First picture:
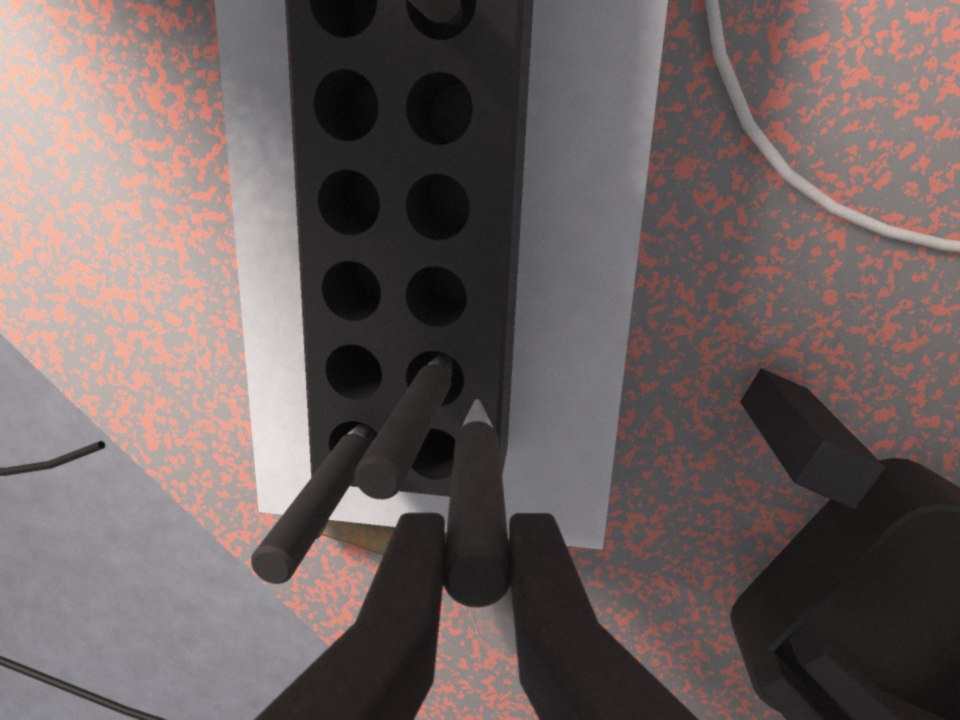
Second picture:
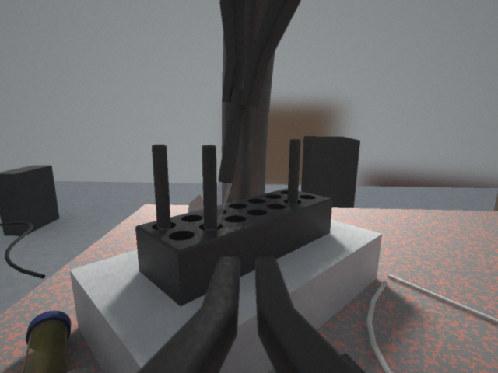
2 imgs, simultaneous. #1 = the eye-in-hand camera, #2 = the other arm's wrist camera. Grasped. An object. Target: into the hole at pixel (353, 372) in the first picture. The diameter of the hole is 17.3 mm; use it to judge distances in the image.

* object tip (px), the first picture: [477, 402]
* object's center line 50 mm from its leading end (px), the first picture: [477, 469]
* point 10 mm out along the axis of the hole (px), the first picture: [342, 384]
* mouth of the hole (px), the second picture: [192, 218]
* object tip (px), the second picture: [217, 226]
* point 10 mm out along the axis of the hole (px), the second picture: [191, 206]
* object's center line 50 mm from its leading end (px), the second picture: [229, 154]
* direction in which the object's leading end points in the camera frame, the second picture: [-0.18, 0.95, 0.24]
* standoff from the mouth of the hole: 5.2 mm
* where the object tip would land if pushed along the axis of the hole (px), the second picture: [217, 233]
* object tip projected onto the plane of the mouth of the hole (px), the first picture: [479, 395]
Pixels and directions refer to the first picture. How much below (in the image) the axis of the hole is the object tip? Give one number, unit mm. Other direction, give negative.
+5.4
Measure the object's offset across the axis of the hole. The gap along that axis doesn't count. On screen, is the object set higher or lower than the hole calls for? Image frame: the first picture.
lower
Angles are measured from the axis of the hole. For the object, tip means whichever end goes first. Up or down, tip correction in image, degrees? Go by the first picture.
Up 6°
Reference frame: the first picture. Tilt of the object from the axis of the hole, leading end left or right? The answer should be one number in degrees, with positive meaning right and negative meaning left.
-8
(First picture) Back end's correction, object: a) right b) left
b
